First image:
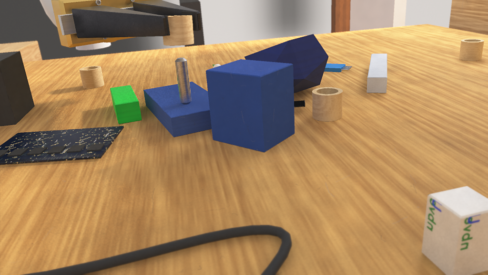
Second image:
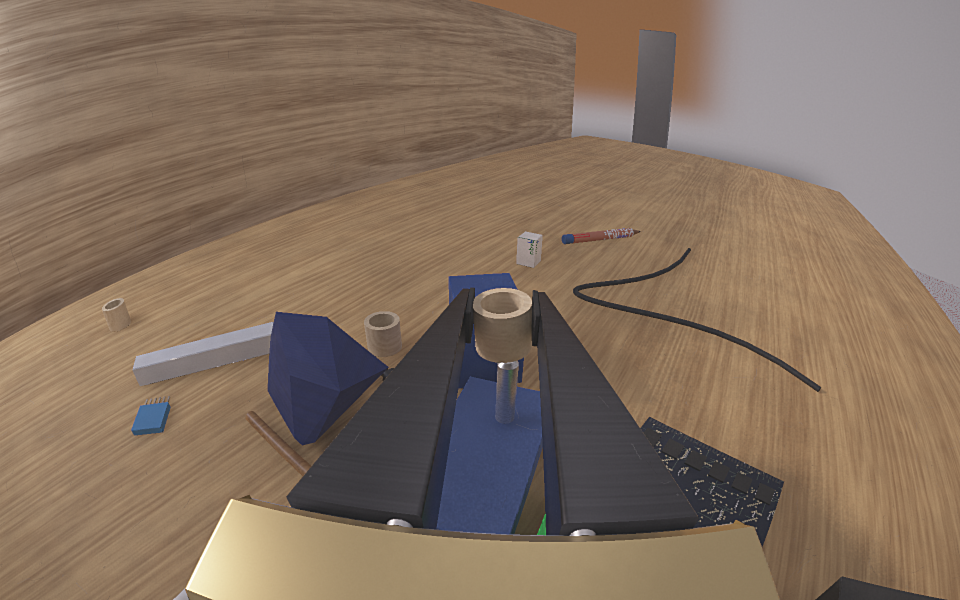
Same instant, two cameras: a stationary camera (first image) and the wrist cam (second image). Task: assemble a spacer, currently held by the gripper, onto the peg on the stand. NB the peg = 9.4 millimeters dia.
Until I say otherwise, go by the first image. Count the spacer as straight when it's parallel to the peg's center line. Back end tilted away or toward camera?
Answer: away
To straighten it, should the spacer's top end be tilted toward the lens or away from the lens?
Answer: Toward the lens, 4 degrees.
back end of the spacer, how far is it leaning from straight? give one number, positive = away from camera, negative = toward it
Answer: +4°
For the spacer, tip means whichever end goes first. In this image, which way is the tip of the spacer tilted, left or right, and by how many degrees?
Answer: Left, 3 degrees
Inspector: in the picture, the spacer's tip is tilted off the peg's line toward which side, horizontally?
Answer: Left
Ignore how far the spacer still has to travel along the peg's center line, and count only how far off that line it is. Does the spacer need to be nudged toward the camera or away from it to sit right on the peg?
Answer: Toward it
